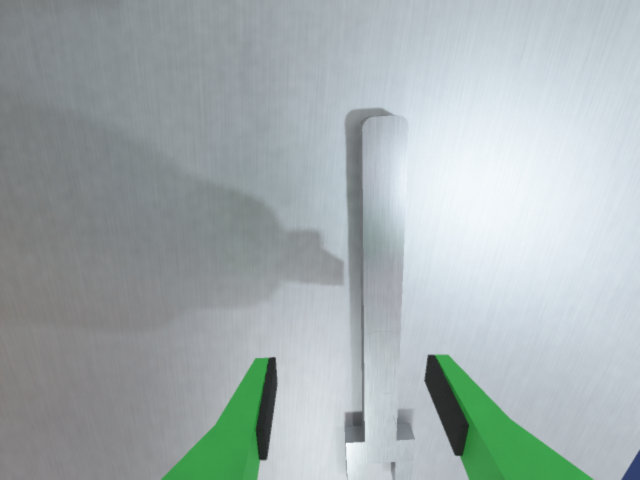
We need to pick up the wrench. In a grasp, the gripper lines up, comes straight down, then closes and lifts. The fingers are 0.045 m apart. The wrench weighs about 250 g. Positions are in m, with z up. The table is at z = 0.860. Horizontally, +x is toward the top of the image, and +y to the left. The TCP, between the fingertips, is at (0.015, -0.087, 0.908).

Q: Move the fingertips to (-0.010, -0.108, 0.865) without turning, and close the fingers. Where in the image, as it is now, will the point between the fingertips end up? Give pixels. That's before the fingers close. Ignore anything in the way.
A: (386, 342)

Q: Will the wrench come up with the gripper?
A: Yes

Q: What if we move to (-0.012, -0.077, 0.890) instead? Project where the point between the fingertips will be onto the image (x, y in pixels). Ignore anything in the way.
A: (318, 390)

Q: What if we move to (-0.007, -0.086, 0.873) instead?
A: (337, 349)
